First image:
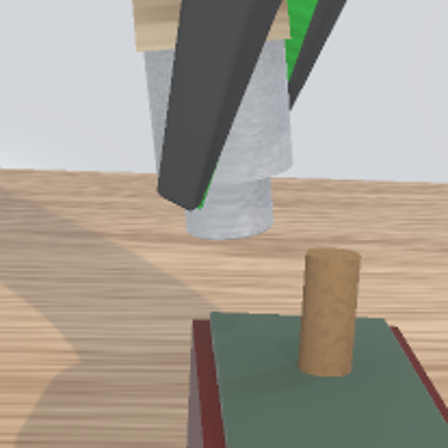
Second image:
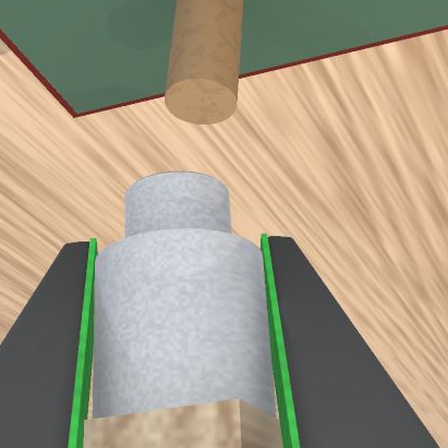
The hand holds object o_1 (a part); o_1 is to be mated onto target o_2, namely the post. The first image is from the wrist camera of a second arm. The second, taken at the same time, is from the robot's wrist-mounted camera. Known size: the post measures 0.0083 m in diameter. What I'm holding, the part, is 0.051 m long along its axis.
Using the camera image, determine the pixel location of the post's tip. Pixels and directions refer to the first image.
[333, 254]

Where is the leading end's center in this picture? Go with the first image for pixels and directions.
[230, 227]

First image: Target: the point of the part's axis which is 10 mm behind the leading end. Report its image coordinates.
[224, 165]

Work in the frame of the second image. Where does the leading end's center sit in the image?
[177, 194]

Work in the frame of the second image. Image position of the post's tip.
[200, 102]

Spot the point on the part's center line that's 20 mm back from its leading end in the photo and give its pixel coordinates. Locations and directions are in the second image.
[182, 343]

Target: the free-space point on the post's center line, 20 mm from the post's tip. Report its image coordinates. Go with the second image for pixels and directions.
[186, 259]

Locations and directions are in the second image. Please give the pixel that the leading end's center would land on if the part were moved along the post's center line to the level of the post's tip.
[177, 186]

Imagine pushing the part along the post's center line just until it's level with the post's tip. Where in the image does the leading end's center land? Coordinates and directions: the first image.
[229, 235]

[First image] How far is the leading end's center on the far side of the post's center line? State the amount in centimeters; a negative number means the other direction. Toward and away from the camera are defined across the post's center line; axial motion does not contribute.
+0.87

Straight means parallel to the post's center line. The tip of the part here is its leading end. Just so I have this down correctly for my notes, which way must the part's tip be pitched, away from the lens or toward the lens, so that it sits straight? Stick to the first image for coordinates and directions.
Toward

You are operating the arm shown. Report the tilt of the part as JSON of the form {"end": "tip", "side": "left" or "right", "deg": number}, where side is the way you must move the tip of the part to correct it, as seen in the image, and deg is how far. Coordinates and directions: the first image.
{"end": "tip", "side": "left", "deg": 8}

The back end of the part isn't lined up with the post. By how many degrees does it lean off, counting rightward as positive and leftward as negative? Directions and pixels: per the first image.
-8°

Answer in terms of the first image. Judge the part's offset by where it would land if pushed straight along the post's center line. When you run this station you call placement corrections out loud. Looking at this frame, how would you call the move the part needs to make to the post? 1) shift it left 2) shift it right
2

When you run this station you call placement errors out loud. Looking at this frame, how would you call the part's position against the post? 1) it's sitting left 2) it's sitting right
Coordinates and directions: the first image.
1
